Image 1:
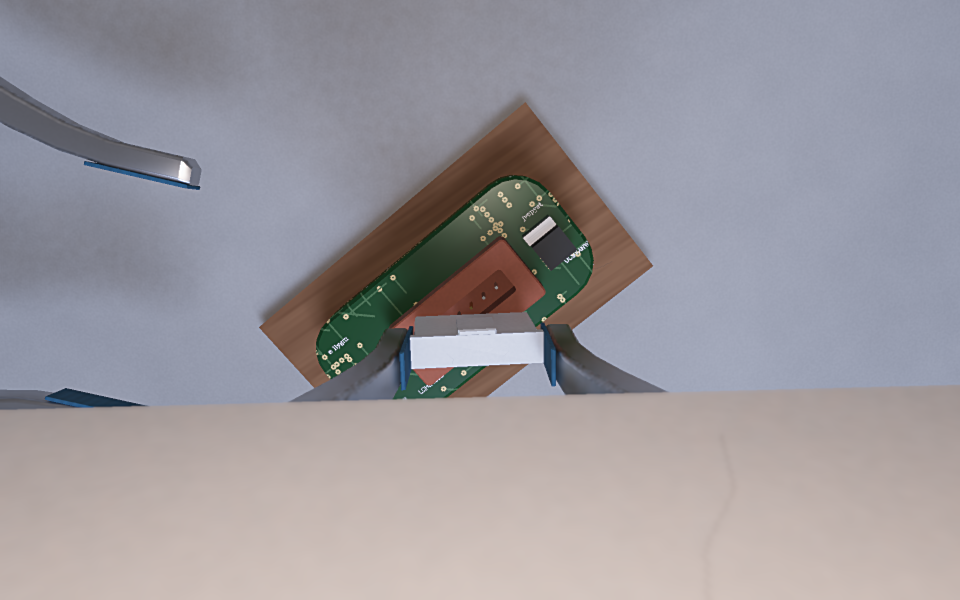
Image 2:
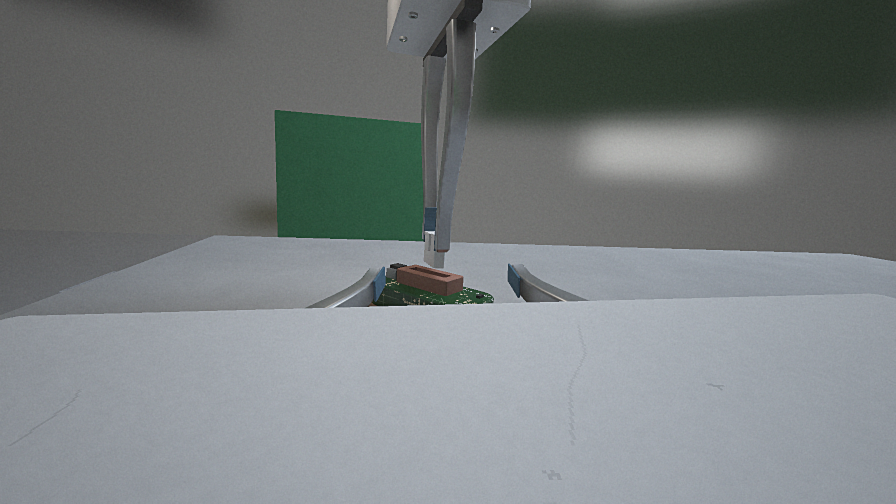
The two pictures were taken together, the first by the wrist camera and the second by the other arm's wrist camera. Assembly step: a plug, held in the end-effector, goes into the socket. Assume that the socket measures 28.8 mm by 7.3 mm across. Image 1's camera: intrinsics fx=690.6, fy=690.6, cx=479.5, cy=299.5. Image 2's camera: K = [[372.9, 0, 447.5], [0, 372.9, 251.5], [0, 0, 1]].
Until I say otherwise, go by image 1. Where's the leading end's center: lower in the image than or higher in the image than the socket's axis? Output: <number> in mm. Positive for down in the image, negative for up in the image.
2
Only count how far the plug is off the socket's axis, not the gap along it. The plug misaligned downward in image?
Yes
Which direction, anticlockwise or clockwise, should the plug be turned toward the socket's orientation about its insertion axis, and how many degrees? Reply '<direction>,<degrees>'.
anticlockwise,38
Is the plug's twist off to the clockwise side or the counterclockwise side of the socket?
clockwise
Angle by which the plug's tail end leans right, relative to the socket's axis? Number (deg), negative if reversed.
4
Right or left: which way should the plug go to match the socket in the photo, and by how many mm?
Left, 2 mm
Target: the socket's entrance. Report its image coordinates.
x=464, y=314
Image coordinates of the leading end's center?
x=471, y=327
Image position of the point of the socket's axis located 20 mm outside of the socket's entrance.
x=463, y=333
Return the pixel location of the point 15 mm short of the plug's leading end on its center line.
x=476, y=344
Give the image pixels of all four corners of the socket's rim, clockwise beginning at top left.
x=412, y=338, x=499, y=268, x=517, y=290, x=431, y=359
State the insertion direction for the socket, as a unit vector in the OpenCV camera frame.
[0.00, -0.20, 0.98]
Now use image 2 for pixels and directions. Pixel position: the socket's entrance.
x=429, y=272
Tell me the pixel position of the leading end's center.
x=433, y=264
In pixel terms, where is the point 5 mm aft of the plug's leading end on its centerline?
x=433, y=256
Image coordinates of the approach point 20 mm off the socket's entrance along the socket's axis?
x=431, y=240
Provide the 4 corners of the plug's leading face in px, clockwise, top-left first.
x=423, y=261, x=433, y=261, x=444, y=268, x=433, y=268
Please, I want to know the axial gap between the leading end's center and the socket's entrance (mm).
4 mm
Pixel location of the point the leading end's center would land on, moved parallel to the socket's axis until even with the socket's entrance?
x=432, y=271
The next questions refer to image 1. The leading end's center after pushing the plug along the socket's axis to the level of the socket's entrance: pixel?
x=471, y=323
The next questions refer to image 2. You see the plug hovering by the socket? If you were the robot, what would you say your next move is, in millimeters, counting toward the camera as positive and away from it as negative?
+2 mm
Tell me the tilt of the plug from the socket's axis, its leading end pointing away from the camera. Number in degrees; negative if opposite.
-5
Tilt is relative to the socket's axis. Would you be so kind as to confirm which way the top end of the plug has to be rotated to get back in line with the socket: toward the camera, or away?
Toward
